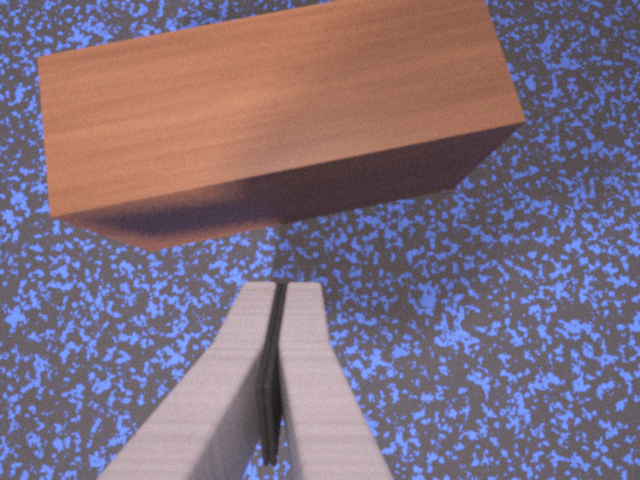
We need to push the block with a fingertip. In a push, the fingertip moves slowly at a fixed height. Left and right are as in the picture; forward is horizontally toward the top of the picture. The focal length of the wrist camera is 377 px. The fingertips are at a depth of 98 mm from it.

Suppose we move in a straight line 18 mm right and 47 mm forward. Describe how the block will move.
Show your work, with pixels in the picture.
The push goes from [283, 316] to [351, 146].
In the picture, it goes mostly up.
The center of mass is at [286, 135]. Projected to the push's height, it's at [288, 147].
The push's line passes right of the center of mass.
Pushing up, right of the center of mass, turns it counterclockwise.
Answer: It slides, and turns counterclockwise by about 20° (seen from above).

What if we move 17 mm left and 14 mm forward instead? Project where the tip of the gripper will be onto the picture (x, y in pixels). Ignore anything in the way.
[220, 261]

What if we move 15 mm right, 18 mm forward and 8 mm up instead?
[343, 241]
